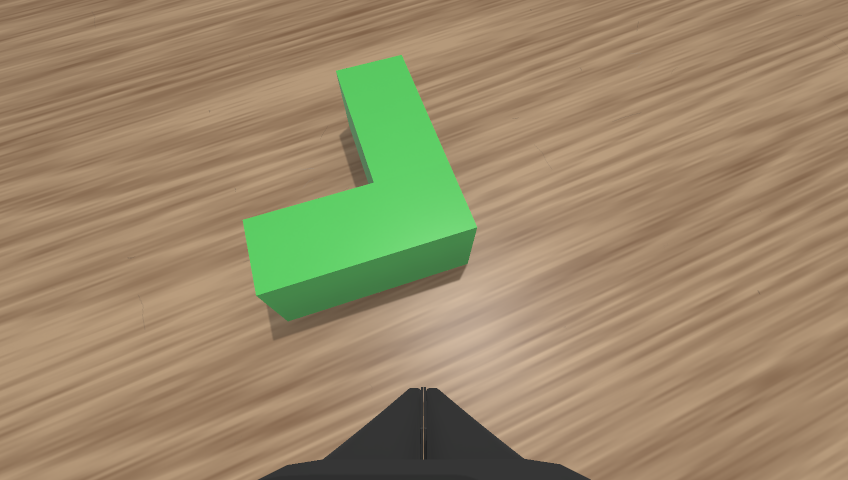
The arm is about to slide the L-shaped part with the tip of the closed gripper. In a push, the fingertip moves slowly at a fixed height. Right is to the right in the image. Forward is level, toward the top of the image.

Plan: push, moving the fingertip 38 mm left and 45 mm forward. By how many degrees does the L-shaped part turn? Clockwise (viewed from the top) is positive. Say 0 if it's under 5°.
14
